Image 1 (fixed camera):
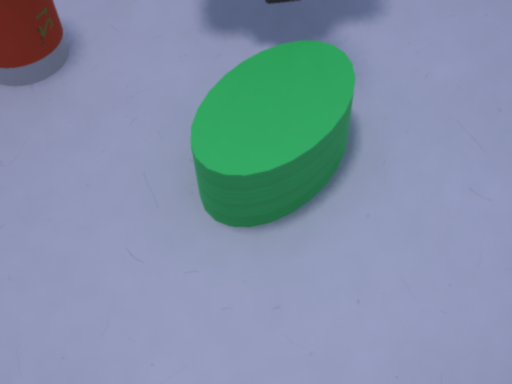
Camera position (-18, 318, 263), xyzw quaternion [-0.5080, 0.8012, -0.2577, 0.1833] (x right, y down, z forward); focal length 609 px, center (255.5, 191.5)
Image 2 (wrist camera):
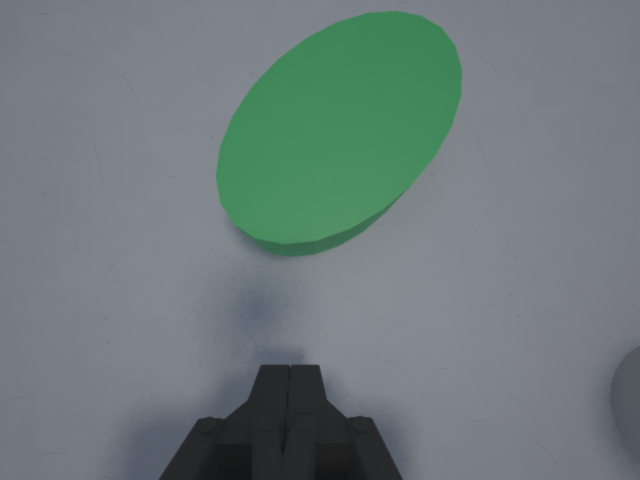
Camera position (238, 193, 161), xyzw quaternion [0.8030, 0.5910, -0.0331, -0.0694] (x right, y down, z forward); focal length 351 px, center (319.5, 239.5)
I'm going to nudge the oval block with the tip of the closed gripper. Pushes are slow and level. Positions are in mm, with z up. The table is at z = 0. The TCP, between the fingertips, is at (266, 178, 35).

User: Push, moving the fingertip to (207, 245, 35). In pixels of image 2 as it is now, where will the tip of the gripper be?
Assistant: (414, 174)

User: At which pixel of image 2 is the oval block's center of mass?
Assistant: (338, 145)

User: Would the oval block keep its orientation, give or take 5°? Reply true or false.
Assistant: false

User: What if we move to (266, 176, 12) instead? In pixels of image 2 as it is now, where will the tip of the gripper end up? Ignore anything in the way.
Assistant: (290, 373)
